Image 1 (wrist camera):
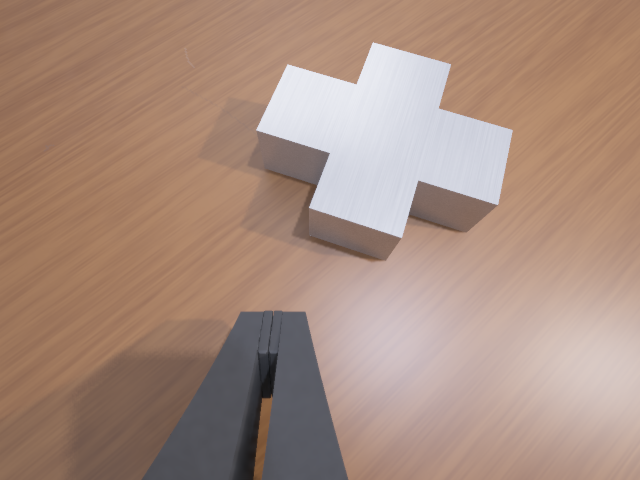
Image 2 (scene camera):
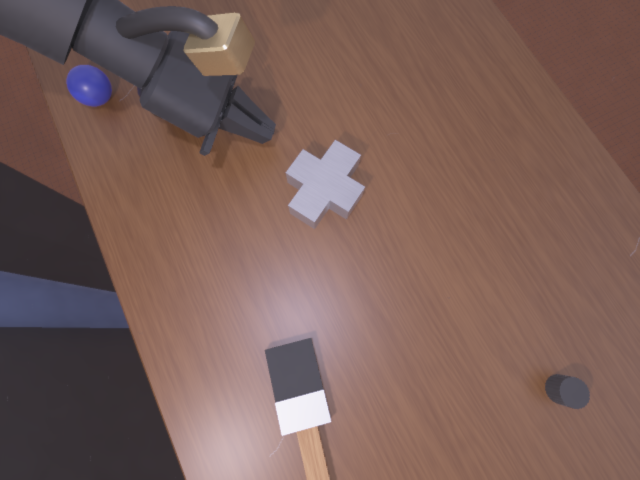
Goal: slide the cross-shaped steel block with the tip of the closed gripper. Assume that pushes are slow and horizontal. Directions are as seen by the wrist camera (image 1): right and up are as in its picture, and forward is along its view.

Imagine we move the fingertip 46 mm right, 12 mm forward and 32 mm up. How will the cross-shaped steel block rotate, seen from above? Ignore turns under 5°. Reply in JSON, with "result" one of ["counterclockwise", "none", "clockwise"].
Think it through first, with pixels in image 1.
The push goes from [274, 333] to [423, 225].
In image 1, it goes mostly right.
The center of mass is at [379, 150]. Projected to the push's height, it's at [383, 138].
The push's line passes below the center of mass.
Pushing right, below the center of mass, turns it counterclockwise.
Answer: {"result": "counterclockwise"}
